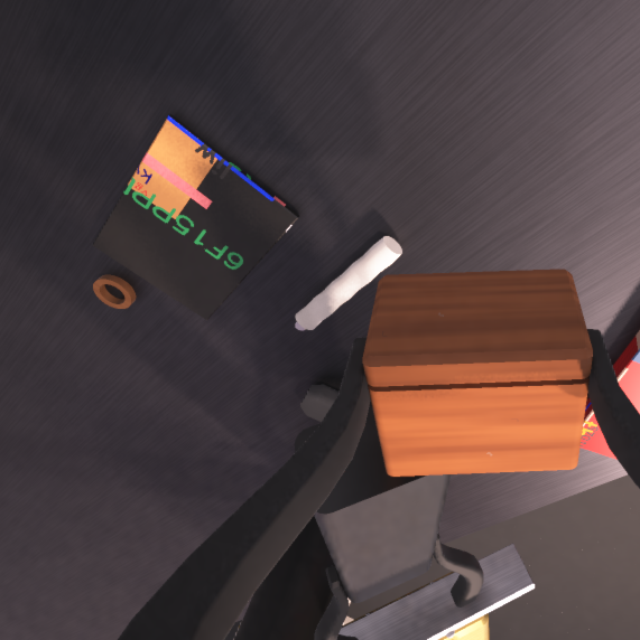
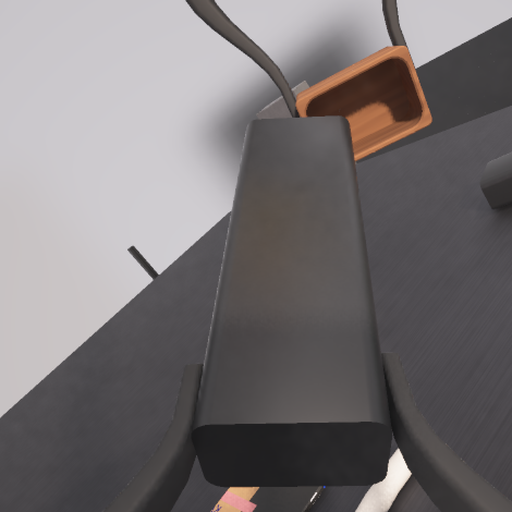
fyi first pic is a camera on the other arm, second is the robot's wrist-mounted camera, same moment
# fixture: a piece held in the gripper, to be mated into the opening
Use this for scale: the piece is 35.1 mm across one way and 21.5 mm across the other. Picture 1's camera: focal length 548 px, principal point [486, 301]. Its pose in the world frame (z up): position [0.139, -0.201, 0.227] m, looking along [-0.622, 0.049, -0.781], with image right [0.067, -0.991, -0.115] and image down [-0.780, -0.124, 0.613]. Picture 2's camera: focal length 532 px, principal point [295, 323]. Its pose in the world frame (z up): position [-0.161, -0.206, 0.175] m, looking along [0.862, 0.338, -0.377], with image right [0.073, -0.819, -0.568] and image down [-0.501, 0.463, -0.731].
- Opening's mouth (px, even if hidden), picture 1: [480, 423]
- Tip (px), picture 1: [376, 447]
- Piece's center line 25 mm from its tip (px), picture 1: [379, 482]
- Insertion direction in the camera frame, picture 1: [-0.02, -0.79, -0.61]
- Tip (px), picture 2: [298, 148]
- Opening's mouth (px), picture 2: [364, 113]
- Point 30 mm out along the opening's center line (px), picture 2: [375, 123]
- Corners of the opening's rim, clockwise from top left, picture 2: [301, 105], [402, 51], [427, 120], [329, 168]
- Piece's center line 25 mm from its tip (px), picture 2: [298, 185]
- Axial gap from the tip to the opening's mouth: 7 mm
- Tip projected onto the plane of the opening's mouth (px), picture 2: [298, 144]
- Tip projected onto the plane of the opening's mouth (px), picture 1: [372, 428]
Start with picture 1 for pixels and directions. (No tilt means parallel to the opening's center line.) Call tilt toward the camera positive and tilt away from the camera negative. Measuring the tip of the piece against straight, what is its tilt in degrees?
+16°
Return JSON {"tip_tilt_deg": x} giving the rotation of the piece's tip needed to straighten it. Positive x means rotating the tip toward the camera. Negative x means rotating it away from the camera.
{"tip_tilt_deg": -16}
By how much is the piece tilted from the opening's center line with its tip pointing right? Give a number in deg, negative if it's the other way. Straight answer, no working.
6
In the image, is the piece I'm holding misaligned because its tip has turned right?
Yes
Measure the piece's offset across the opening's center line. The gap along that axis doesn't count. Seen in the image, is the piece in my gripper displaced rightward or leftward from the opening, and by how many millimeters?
Leftward, 25 mm
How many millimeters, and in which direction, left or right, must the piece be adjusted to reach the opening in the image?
25 mm, right
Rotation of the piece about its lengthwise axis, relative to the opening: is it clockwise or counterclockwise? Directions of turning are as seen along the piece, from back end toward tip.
Clockwise
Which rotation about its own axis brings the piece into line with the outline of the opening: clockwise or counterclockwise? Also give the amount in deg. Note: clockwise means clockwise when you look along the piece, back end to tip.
23° counterclockwise
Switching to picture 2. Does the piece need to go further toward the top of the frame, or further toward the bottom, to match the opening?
Further toward the top
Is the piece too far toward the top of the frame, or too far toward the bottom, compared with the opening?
Too far toward the bottom
